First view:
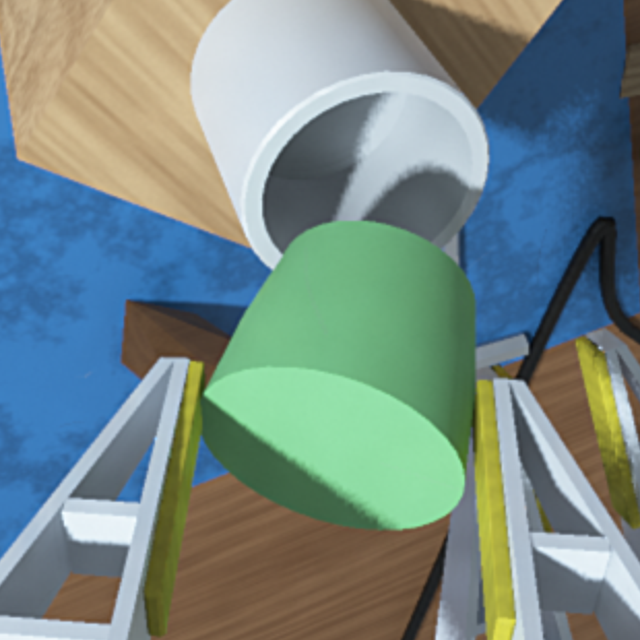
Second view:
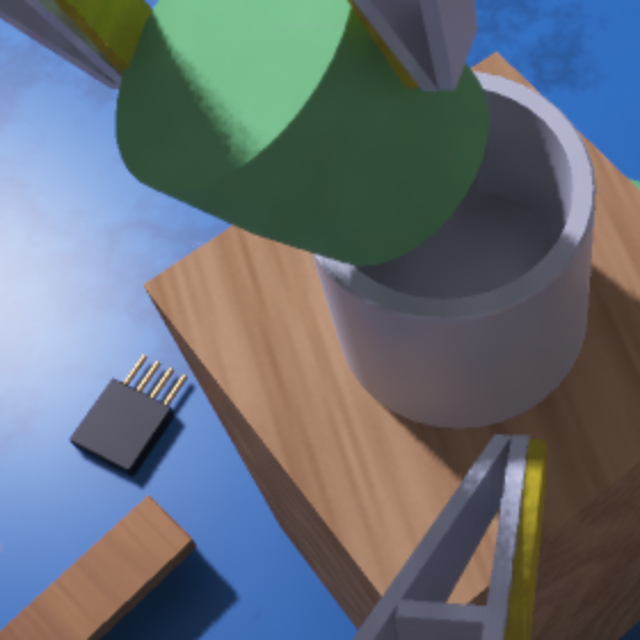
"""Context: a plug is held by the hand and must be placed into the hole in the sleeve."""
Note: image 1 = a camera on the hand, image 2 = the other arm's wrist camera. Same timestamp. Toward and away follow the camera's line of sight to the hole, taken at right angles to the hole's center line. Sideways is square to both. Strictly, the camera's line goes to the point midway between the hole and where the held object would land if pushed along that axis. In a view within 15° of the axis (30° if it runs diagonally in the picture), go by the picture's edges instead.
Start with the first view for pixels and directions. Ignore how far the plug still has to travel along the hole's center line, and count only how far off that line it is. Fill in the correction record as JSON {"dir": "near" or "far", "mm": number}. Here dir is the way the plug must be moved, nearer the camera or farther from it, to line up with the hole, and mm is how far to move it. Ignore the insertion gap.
{"dir": "near", "mm": 3.7}
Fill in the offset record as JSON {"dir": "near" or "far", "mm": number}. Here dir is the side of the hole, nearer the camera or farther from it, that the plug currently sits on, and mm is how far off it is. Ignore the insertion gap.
{"dir": "far", "mm": 3.7}
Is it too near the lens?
No
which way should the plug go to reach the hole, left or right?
right
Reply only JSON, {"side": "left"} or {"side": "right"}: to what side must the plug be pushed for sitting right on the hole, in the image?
{"side": "right"}
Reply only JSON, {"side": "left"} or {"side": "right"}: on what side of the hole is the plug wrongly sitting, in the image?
{"side": "left"}
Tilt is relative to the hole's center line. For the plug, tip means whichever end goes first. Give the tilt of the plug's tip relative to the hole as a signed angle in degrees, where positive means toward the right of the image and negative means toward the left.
+33°
